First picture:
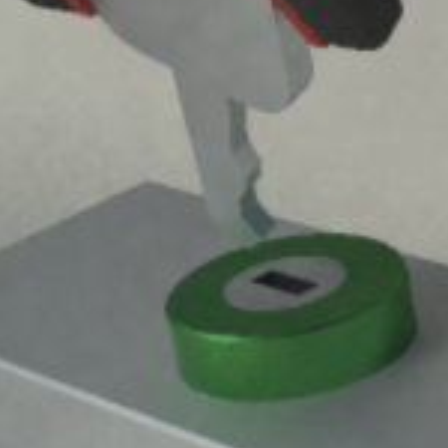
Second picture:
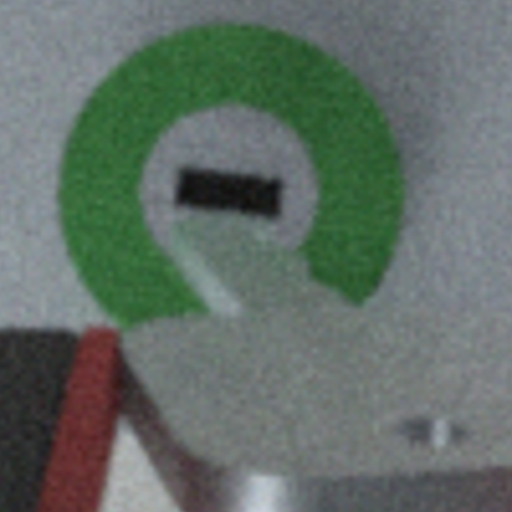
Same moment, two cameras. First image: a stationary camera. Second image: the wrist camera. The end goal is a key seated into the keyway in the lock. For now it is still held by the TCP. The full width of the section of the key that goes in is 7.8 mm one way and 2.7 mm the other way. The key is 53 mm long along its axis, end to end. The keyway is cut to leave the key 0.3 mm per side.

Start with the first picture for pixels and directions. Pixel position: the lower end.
(249,237)
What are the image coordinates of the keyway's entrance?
(284,283)
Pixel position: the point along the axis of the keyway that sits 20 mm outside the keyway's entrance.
(251,114)
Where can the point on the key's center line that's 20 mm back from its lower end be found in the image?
(218,112)
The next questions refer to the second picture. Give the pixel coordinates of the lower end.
(214,229)
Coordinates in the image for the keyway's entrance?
(228,192)
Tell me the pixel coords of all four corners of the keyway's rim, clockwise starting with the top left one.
(178,164), (285,178), (279,220), (172,206)
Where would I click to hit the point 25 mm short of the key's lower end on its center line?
(307,332)
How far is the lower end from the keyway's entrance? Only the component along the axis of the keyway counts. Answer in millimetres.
6.9 mm
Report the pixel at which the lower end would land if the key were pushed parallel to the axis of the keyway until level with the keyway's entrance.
(221,235)
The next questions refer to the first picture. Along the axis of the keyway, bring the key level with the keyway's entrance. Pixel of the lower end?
(260,295)
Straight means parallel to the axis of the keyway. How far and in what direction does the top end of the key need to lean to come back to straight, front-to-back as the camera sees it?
27° away from the camera
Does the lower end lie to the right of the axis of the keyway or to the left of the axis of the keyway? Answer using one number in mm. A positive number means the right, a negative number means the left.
-2.9
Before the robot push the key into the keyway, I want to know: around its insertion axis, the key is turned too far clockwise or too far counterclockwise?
Too far counterclockwise
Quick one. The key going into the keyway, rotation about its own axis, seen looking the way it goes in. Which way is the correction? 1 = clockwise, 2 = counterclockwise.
1
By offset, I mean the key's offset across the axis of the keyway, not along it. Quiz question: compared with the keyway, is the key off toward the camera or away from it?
Toward it
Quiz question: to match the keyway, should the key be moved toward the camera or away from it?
Away from it
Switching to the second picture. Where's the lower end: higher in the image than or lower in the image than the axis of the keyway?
lower
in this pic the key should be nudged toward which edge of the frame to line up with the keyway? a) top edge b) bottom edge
a
